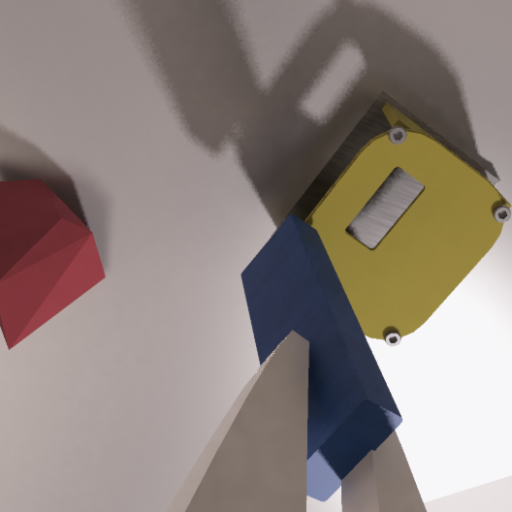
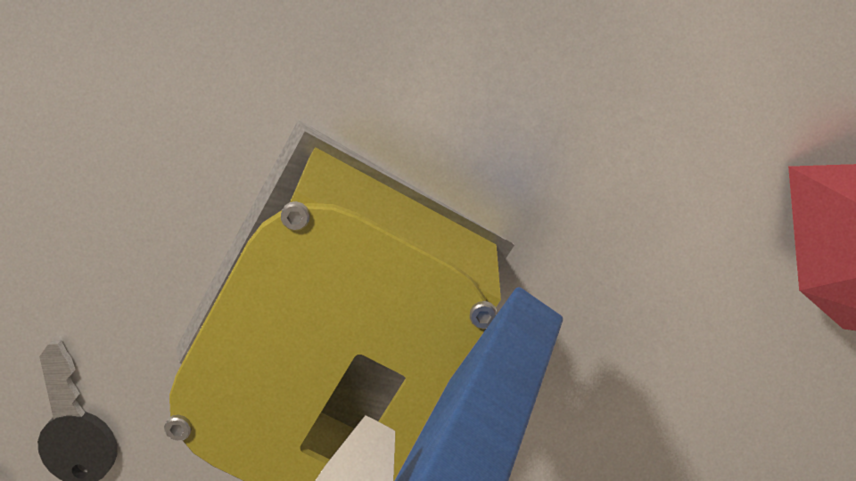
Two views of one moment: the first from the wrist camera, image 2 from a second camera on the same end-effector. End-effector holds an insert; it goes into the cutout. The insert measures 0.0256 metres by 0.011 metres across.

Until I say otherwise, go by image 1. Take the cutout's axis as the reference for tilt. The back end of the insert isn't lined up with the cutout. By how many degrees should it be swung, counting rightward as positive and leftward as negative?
-10°
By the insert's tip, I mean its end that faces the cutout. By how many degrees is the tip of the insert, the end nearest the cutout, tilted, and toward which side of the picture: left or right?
10° to the left
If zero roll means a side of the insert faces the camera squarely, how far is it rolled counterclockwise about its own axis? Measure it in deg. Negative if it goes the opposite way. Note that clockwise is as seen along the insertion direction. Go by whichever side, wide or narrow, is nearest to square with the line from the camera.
36
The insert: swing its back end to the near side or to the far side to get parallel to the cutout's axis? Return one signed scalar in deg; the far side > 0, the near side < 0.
-8
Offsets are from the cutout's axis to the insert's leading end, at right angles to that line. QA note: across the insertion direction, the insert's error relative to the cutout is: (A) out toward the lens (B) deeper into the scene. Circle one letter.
B
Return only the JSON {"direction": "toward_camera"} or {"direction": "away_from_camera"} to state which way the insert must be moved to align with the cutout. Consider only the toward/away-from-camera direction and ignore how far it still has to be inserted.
{"direction": "toward_camera"}
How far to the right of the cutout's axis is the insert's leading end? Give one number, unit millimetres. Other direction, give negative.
-33.6
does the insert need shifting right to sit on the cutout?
yes
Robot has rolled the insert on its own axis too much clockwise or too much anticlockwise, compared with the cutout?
clockwise
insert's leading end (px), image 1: (278, 253)
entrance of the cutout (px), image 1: (384, 209)
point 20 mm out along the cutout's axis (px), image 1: (392, 232)
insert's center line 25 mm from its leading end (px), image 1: (293, 297)
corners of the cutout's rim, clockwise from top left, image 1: (396, 165), (426, 187), (373, 252), (343, 231)
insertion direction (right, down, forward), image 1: [-0.03, -0.34, 0.94]
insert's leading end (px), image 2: (504, 351)
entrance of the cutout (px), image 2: (352, 414)
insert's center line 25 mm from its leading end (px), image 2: (481, 403)
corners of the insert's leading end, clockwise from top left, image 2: (517, 285), (565, 318), (492, 415), (446, 383)
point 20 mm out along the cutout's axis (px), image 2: (342, 469)
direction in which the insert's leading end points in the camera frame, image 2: [0.23, -0.27, 0.94]
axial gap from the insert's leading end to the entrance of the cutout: 3.6 mm
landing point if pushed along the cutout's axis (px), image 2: (504, 343)
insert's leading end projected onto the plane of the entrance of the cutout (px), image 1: (279, 248)
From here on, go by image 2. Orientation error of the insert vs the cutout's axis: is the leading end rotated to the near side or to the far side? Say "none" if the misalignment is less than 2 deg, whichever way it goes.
far side
